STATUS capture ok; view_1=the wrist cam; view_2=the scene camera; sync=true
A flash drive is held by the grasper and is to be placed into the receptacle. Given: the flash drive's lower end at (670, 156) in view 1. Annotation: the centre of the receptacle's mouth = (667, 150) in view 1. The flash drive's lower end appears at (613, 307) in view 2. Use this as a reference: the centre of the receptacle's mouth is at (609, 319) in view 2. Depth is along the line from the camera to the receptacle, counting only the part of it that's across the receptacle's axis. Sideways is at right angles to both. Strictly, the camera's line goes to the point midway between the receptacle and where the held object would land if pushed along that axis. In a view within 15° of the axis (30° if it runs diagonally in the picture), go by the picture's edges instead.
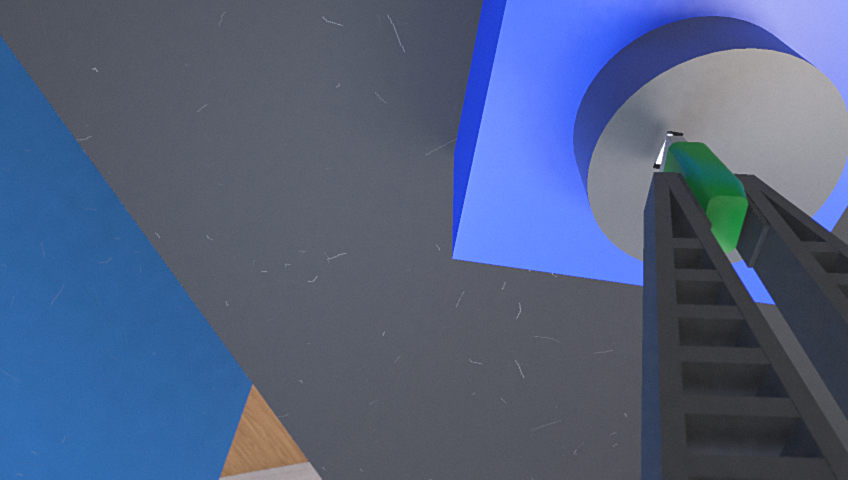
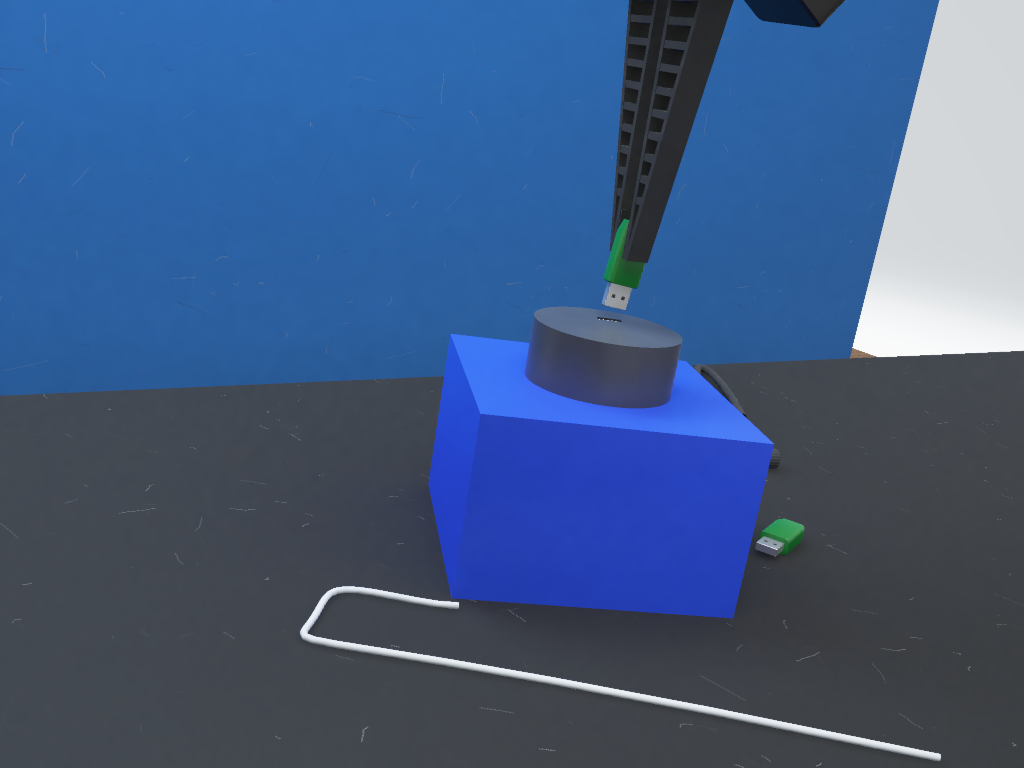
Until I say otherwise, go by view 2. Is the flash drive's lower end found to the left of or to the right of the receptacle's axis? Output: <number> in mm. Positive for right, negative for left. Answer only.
1
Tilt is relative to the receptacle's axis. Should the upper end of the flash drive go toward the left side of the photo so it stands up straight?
Yes
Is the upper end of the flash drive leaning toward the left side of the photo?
No
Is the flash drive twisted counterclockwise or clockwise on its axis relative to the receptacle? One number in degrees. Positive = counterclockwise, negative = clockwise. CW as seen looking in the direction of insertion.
8
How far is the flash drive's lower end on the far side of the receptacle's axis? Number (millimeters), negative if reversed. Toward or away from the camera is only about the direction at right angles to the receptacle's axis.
2
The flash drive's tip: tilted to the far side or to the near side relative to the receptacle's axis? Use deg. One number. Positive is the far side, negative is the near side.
-5
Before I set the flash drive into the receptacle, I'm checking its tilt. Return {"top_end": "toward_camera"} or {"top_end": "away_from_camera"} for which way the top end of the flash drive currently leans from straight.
{"top_end": "away_from_camera"}
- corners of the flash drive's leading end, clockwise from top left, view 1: (666, 135), (683, 135), (674, 176), (657, 175)
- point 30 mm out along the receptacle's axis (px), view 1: (700, 206)
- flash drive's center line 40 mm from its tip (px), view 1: (717, 218)
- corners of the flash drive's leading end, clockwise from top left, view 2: (601, 303), (622, 308), (625, 310), (604, 305)
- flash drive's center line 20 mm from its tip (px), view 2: (624, 268)
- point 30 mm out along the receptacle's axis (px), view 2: (620, 260)
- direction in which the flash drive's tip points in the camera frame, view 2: [-0.27, 0.94, 0.19]
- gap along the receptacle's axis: 6 mm
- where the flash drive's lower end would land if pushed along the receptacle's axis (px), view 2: (611, 319)
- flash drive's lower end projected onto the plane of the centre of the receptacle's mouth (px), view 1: (664, 146)
